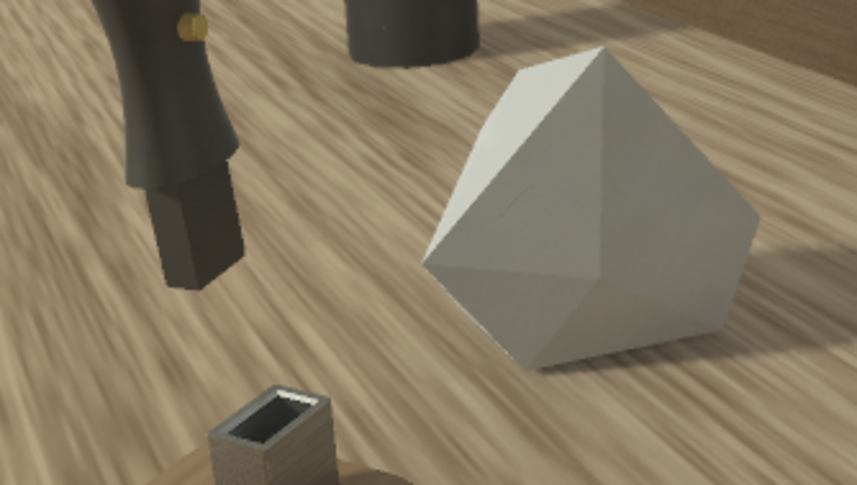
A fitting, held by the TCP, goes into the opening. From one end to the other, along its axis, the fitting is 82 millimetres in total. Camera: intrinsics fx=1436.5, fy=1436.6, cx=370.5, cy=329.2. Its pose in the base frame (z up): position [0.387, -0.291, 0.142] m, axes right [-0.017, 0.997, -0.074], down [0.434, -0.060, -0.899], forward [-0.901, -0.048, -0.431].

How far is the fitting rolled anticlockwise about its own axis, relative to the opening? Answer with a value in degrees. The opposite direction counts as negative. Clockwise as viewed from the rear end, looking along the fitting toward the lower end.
4
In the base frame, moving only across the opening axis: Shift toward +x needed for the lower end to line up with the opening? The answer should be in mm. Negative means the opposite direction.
0
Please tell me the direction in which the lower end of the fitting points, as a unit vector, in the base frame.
[-0.02, 0.07, -1.00]
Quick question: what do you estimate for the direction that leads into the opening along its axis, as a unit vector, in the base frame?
[0.00, 0.00, -1.00]
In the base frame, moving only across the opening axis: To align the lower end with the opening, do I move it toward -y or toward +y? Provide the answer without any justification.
+y
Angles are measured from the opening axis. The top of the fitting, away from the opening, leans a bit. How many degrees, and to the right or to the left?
4° to the left
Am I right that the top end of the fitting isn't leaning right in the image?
Yes
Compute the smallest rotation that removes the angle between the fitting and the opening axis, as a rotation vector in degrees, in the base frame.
[-4, -1, 0]
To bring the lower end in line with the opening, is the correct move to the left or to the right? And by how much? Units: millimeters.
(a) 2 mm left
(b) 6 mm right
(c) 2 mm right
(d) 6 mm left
b
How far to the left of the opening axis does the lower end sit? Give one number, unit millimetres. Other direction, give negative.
6
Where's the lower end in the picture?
(207, 271)
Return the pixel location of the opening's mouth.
(270, 415)
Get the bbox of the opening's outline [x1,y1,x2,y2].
[224, 392, 314, 441]
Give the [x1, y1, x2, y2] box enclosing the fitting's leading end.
[168, 253, 244, 291]
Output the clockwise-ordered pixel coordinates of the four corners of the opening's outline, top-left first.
(224, 431), (277, 392), (314, 401), (262, 441)
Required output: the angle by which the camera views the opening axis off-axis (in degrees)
61°
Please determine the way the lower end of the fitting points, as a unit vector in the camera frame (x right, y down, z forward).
[0.14, 0.88, 0.45]
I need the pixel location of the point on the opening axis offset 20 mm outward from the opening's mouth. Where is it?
(253, 281)
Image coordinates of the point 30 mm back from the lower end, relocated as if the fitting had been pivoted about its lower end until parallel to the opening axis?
(176, 43)
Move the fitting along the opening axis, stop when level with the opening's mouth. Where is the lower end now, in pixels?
(227, 419)
